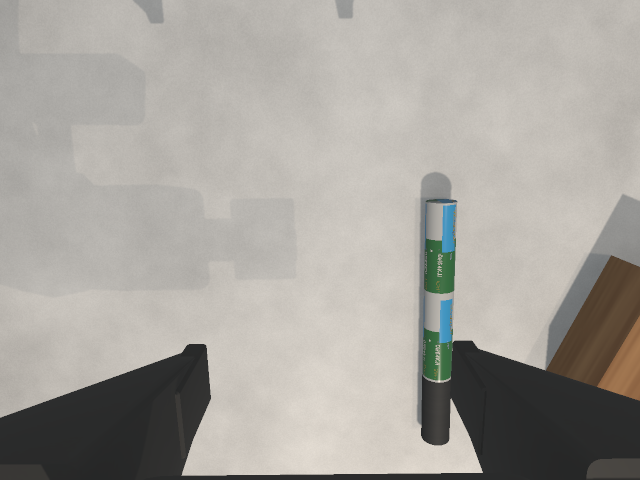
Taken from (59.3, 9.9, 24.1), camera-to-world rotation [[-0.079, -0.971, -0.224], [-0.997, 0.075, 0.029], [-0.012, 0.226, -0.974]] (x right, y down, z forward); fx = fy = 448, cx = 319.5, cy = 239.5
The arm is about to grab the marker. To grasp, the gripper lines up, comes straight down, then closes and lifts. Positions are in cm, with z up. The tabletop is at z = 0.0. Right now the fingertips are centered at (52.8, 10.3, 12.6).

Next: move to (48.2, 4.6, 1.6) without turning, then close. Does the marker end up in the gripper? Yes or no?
No

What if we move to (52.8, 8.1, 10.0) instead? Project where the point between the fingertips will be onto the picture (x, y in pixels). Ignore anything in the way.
(395, 326)

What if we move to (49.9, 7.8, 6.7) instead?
(392, 357)
